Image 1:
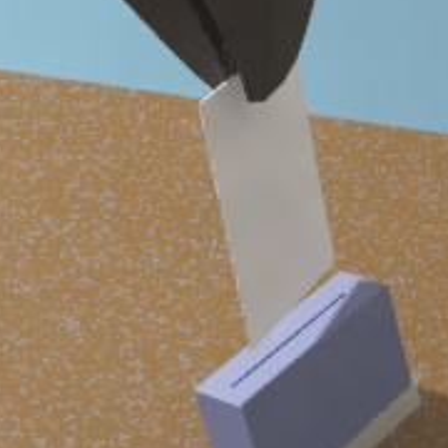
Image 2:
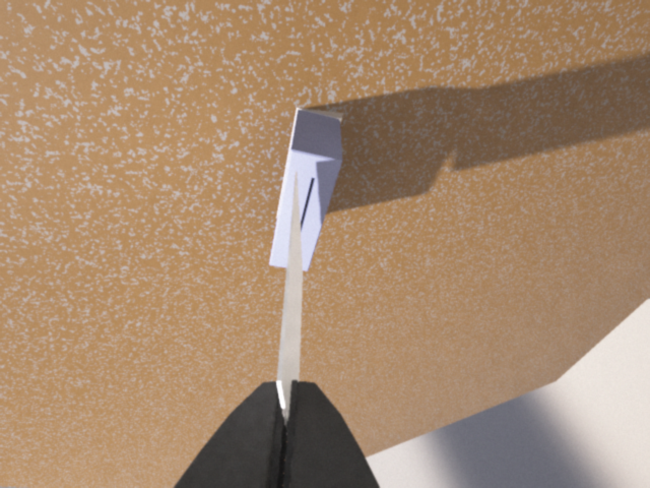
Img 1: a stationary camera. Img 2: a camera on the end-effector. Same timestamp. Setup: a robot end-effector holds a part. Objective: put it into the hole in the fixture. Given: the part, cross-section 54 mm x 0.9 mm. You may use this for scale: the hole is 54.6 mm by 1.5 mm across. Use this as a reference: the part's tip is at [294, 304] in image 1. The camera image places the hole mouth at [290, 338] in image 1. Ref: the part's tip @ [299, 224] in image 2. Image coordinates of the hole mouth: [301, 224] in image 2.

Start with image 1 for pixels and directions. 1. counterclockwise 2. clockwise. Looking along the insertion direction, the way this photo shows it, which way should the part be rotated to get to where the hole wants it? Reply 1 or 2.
2
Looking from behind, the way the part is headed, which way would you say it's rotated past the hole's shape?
Counterclockwise.
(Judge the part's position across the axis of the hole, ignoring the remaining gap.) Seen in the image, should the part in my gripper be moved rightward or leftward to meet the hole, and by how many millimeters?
Leftward, 4.3 mm
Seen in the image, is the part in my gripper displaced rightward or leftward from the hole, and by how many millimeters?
Rightward, 4.3 mm
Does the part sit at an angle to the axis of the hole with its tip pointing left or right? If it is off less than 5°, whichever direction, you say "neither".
neither
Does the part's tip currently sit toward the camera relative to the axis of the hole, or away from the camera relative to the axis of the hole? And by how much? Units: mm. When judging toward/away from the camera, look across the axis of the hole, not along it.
away, 5.6 mm
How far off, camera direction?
5.6 mm too far from the camera.
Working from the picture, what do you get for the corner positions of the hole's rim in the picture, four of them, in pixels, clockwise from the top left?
[231, 385], [341, 294], [345, 295], [235, 386]
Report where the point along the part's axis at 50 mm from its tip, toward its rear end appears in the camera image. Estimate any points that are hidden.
[267, 169]
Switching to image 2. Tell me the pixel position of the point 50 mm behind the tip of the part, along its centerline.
[294, 316]
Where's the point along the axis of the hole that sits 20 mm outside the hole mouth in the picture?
[298, 254]
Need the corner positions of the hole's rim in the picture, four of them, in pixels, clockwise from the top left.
[311, 178], [314, 179], [293, 261], [290, 260]
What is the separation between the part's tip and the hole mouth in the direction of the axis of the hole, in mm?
8.3 mm
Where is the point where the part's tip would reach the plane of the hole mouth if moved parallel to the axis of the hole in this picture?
[300, 213]
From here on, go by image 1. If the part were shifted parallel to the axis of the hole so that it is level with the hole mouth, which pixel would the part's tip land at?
[300, 325]
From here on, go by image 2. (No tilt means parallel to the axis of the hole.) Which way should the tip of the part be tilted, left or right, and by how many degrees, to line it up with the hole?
Right, 2 degrees
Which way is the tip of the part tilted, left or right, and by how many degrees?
Left, 2 degrees
